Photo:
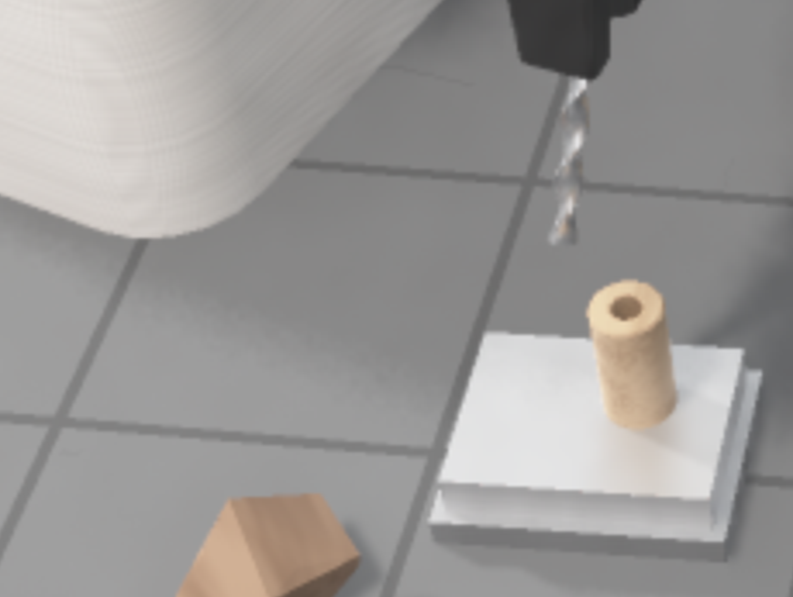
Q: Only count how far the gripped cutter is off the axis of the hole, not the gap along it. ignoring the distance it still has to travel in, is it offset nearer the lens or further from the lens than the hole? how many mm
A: further from the lens, 3.3 mm
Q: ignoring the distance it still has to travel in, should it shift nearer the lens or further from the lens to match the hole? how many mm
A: nearer the lens, 3.3 mm
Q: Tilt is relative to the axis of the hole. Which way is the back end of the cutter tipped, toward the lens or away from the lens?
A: Away from the lens
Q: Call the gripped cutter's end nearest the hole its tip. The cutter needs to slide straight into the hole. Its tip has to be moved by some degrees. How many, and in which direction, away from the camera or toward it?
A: 6 degrees, away from the camera.
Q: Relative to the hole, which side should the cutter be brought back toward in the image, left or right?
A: Right
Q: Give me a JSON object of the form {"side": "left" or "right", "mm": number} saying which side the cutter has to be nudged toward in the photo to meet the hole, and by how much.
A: {"side": "right", "mm": 7.1}
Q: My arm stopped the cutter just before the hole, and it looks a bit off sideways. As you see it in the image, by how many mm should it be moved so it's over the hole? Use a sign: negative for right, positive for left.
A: -7.1 mm
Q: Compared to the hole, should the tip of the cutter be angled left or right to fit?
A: Right.
